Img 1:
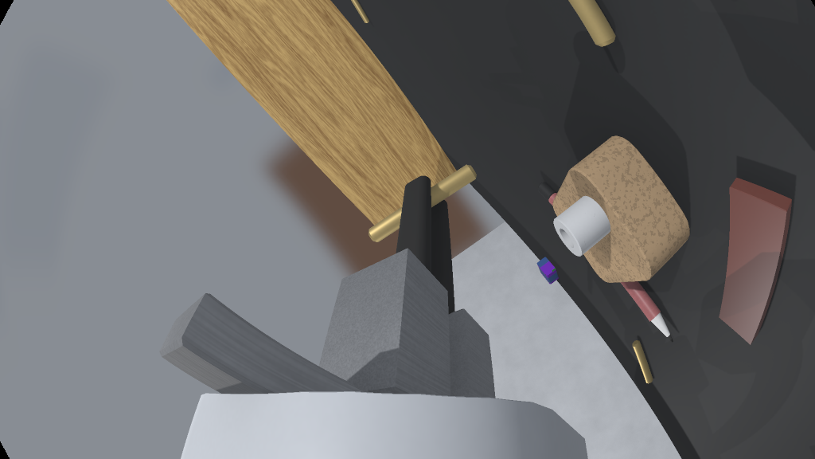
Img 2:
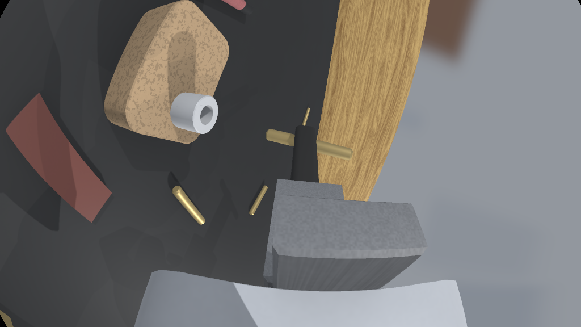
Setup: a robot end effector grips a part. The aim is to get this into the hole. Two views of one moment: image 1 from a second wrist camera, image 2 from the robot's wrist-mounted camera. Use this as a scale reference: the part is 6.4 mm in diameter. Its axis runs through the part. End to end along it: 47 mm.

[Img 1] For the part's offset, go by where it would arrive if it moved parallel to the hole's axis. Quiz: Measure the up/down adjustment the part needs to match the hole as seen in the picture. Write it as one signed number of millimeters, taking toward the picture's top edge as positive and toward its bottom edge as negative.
-39 mm

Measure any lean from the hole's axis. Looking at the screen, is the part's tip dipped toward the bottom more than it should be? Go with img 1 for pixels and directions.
Yes

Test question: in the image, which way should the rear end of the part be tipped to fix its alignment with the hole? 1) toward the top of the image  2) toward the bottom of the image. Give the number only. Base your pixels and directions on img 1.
2

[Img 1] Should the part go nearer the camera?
Yes

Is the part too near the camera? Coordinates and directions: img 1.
No

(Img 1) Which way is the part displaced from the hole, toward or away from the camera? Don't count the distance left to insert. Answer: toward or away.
away

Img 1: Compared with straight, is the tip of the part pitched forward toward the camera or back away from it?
The tip is pitched forward toward the camera.

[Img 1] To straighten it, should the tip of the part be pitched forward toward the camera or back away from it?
The tip should be pitched back away from the camera.
